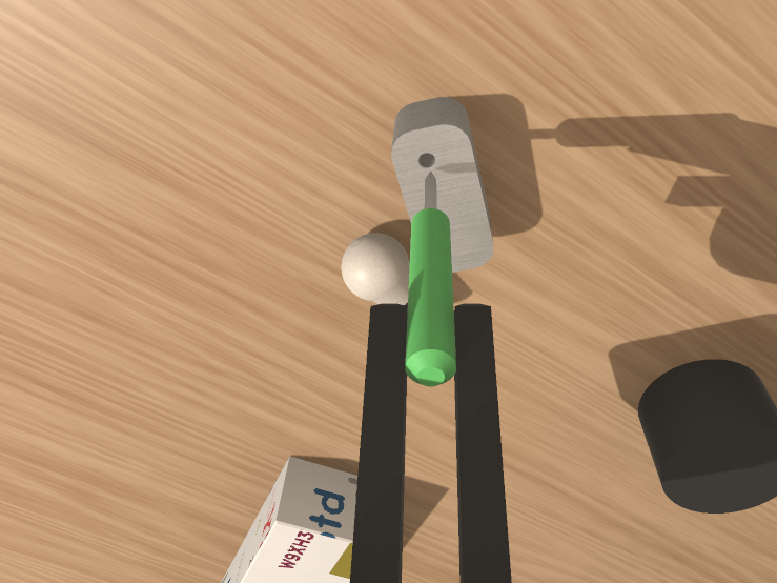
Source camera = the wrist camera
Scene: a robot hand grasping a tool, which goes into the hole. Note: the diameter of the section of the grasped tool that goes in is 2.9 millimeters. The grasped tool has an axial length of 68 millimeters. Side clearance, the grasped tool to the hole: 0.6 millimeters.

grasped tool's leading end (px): (430, 171)
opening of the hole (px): (427, 160)
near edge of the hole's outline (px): (427, 153)
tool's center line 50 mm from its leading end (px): (430, 302)
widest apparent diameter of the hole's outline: 16 px
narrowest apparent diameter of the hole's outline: 14 px
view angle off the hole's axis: 28°
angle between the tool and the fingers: 15°
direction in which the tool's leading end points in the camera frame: [0.00, -0.53, 0.85]
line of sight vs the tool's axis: 30°
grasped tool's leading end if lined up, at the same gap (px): (427, 163)
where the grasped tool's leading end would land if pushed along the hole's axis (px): (430, 168)
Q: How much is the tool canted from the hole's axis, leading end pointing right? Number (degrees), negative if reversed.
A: 0
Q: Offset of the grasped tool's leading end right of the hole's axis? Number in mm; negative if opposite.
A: 0.9
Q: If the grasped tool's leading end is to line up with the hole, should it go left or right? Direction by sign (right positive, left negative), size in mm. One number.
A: -0.9
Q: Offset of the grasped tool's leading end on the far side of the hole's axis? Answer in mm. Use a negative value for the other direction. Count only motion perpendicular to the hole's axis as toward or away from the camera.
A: 2.3
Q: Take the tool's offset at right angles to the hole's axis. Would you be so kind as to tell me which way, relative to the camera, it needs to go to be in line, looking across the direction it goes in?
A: Toward the camera
